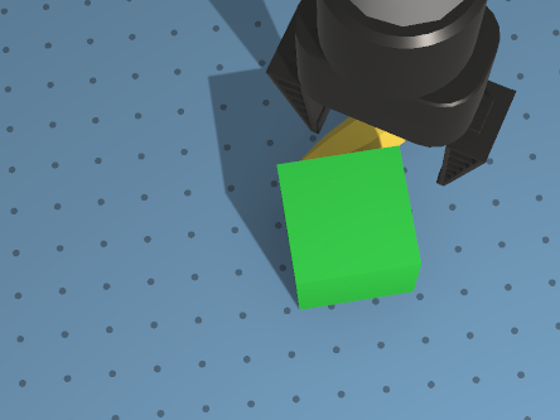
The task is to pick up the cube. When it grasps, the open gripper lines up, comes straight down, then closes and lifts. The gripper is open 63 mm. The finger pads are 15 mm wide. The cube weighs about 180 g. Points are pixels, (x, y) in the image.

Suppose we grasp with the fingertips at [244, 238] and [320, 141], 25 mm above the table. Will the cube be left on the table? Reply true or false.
true
